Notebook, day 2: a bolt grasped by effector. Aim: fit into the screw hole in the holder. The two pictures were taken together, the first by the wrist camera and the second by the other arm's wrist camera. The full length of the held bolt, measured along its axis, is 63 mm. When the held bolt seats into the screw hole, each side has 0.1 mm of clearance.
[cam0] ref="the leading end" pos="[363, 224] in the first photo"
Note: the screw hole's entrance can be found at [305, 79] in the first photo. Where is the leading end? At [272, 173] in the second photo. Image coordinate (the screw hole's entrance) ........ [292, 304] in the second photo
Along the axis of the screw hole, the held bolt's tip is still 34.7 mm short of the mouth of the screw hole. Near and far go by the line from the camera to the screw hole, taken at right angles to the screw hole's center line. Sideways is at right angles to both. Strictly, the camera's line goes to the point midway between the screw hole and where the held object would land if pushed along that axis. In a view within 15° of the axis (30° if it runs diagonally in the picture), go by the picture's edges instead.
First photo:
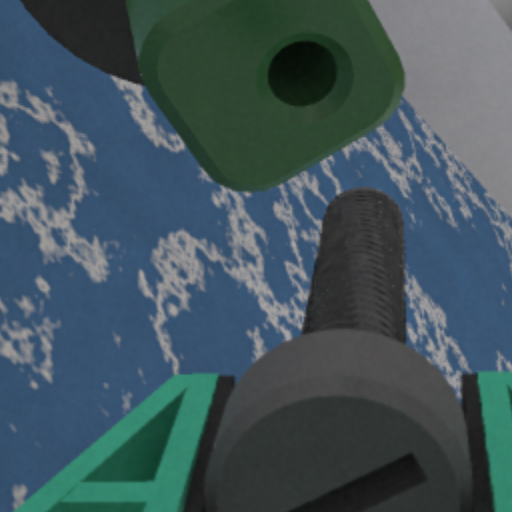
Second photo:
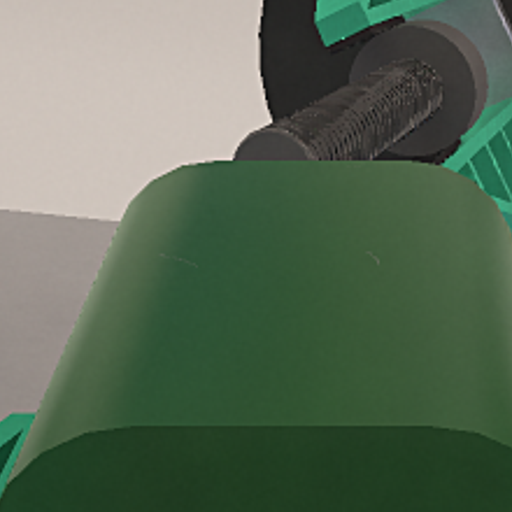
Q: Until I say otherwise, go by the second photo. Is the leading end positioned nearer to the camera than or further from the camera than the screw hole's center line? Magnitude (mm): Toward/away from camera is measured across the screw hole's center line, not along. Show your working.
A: The second photo: leading end at [272, 173], screw hole at [292, 304]
The first photo: leading end at [363, 224], screw hole at [305, 79]
Let g be the gap along the axis, d the offset away from the second photo's camera, and s the offset to the right in the second photo
s ≈ -3.8 mm
In the second photo it looks 13.5 mm out along the axis: 0.45 g - 0.89 d - 0.03 s = 13.5
In the first photo it looks 18.7 mm out along the axis: 0.43 g + 0.21 d - 0.88 s = 18.7
Solving: g = 34.5 mm, d = 2.4 mm
So: 2.4 mm further
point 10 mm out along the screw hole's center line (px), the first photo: [319, 107]
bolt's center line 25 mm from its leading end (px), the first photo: [356, 302]
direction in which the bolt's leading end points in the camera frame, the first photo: [0.00, -0.30, 0.96]
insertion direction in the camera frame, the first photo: [-0.27, -0.47, 0.84]
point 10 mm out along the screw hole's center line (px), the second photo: [299, 253]
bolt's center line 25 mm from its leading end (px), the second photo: [347, 129]
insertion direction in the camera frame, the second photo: [0.00, 0.36, -0.93]
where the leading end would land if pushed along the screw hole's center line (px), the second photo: [243, 324]
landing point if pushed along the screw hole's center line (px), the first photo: [307, 108]
